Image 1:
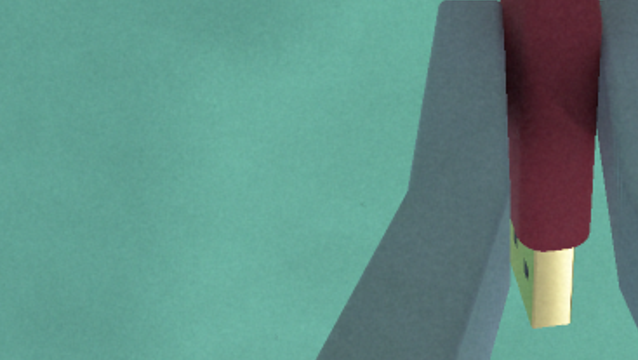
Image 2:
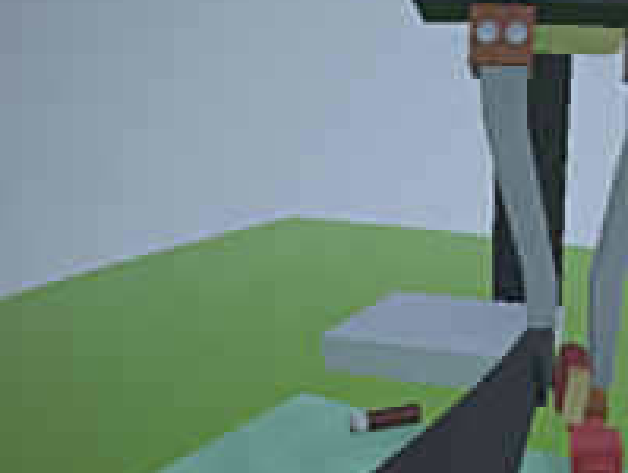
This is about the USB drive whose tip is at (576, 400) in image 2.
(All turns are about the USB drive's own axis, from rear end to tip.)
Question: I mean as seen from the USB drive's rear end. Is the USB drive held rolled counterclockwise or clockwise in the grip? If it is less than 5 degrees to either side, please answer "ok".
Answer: counterclockwise
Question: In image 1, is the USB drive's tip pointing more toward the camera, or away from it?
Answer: away
